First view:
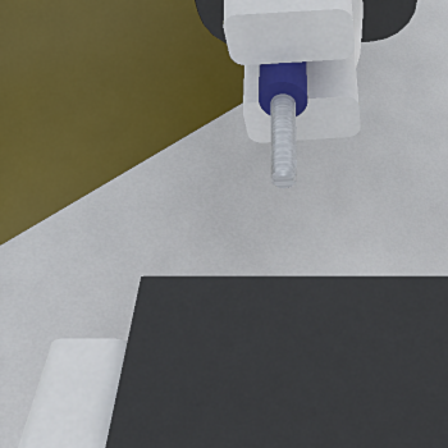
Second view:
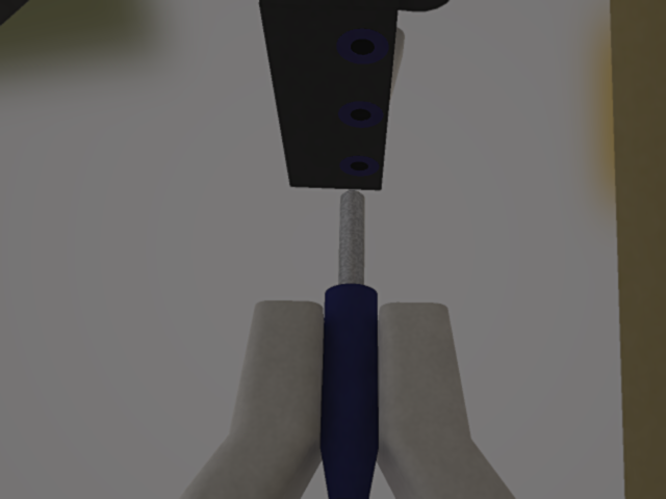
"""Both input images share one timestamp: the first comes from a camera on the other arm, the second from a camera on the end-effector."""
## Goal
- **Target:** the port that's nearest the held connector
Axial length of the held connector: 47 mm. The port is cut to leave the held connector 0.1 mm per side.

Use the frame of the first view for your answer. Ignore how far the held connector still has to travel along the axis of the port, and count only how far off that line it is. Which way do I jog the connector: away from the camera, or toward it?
away
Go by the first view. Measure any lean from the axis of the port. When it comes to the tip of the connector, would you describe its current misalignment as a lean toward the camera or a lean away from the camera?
Toward
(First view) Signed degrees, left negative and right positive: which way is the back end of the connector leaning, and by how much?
-5°
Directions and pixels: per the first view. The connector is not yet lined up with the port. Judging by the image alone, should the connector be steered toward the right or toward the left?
Toward the left
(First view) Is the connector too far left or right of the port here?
right
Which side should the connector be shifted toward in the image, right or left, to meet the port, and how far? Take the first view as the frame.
Left, 3 mm
